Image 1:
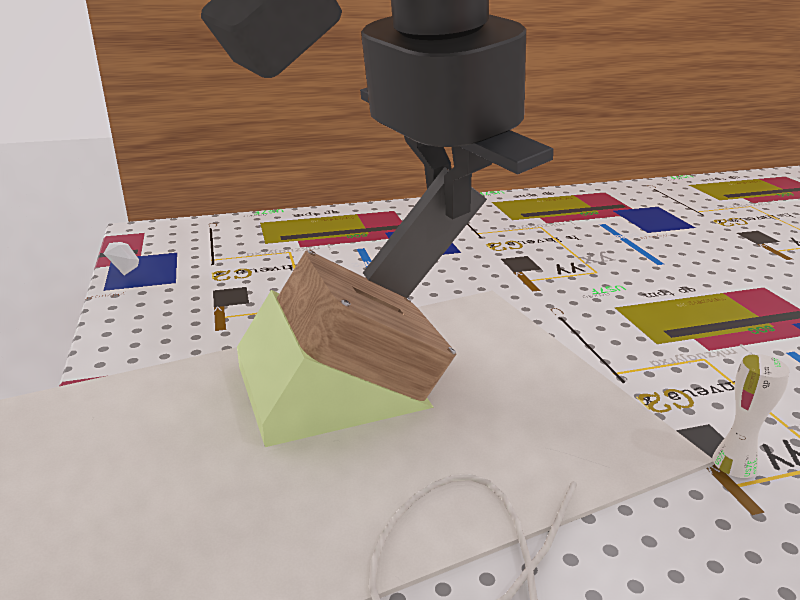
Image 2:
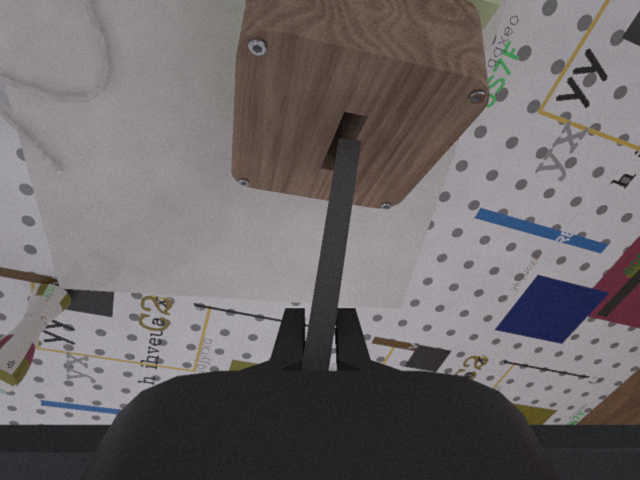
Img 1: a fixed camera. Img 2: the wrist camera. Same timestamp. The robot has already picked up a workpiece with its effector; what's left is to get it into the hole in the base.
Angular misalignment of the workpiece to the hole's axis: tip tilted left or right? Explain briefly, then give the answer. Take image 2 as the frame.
Tip at (347, 166)
50 mm back along its center line: (325, 308)
If it were straight, that would be at (341, 308)
The difference has a component of 15.6 px left
At about 3.3 px/mm, that's 15.6 / 3.3 = 4.7 mm
Its tail end leans asin(4.7 / 50) = 5° that way, so its tip points right
Answer: right
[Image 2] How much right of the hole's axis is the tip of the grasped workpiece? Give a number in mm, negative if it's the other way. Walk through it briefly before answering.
Tip at (347, 166), hole at (341, 145)
Gap along the axis ≈ 8.5 mm
Pushed straight in, it lands at (348, 146)
Its miss has a component of 6.3 px right
Scale that way ≈ 2.83 px/mm
Offset = 6.3 / 2.83 = 2.2 mm
Answer: 2.2
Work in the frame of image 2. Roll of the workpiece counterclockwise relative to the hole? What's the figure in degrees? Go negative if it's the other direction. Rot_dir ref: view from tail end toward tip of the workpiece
13
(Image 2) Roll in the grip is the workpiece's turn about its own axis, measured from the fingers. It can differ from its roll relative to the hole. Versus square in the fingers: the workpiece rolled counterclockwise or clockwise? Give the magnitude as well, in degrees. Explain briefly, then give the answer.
Across its tip, its midline runs from (337, 165) to (357, 168)
Square in the fingers, that would run from (337, 165) to (357, 168)
So it's rolled about 0°
Answer: 0°
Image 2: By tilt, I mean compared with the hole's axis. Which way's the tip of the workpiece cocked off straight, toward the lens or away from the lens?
Toward
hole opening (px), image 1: (378, 300)
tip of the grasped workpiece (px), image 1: (385, 286)
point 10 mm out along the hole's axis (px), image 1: (388, 285)
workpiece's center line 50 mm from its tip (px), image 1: (442, 214)
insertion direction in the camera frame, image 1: [-0.53, 0.82, 0.20]
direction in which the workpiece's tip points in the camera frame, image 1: [-0.61, 0.76, 0.23]
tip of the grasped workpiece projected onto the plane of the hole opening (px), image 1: (377, 298)
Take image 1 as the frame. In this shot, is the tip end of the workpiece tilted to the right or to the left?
It's tilted to the left.
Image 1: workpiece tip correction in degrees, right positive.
6
